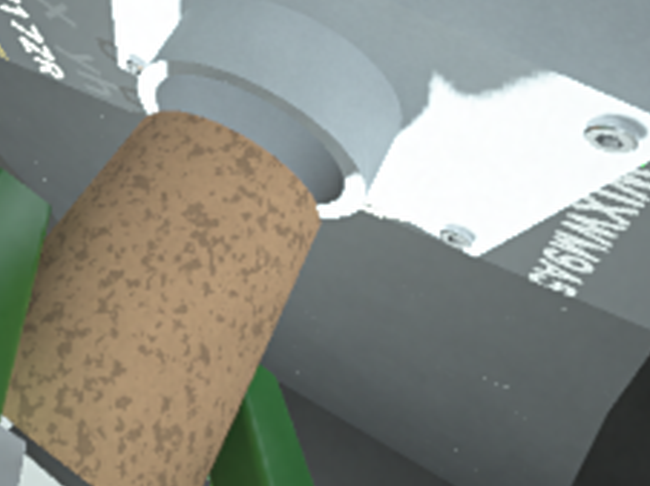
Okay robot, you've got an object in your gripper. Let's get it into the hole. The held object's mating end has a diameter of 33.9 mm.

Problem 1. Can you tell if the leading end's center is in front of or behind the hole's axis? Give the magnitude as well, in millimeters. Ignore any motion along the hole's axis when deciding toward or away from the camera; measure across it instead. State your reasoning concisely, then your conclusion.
Leading end at (224, 177), hole at (243, 143)
Gap along the axis ≈ 8.1 mm
Pushed straight in, it lands at (249, 137)
Its miss has a component of 8.6 px toward the viewer
Scale that way ≈ 2.46 px/mm
Offset = 8.6 / 2.46 = 3.5 mm
=> in front, 3.5 mm

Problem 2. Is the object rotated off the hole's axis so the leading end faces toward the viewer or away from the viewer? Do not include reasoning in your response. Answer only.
away

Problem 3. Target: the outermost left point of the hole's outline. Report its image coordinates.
(154, 91)

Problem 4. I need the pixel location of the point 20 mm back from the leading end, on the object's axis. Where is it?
(157, 286)

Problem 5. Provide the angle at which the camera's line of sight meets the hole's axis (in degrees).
67°

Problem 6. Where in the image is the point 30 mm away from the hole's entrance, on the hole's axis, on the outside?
(147, 302)
